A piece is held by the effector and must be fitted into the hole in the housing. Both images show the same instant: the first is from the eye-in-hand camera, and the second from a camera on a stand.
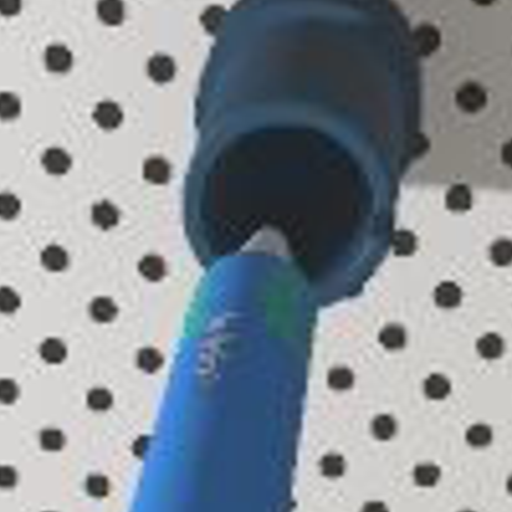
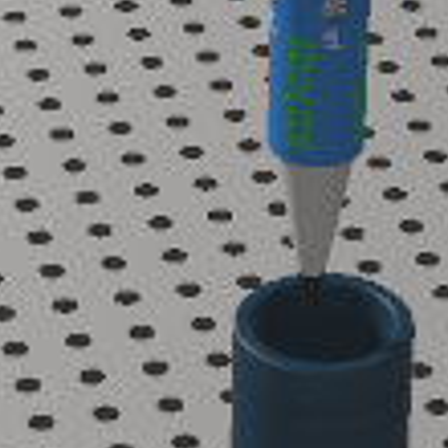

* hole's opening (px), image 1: [288, 211]
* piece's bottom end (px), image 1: [272, 226]
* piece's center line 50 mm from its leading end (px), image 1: [224, 447]
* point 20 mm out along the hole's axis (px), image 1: [273, 284]
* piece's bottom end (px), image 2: [310, 309]
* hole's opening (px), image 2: [324, 320]
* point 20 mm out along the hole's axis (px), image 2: [329, 171]
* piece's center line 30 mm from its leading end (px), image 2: [317, 81]
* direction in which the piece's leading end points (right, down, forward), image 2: [-0.09, 0.84, 0.54]
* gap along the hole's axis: 2 mm
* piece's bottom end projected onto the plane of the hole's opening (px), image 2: [309, 321]
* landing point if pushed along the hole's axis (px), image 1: [274, 220]
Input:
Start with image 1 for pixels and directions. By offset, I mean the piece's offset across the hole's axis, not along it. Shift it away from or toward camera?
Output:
Toward
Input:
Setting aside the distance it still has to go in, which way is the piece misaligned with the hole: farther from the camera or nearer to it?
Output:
Farther
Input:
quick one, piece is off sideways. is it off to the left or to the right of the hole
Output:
to the left
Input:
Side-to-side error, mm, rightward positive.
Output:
-1 mm
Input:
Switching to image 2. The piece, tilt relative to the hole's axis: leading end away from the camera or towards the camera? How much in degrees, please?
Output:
0.0 degrees
